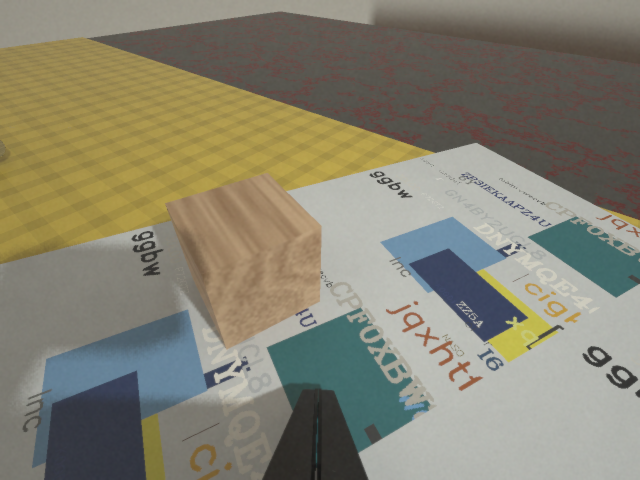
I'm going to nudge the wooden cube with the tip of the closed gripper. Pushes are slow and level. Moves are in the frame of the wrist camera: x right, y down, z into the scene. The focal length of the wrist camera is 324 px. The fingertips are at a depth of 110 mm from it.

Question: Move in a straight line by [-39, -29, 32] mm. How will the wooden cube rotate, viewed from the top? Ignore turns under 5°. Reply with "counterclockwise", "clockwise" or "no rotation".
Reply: clockwise

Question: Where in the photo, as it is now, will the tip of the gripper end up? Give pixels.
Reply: [229, 292]
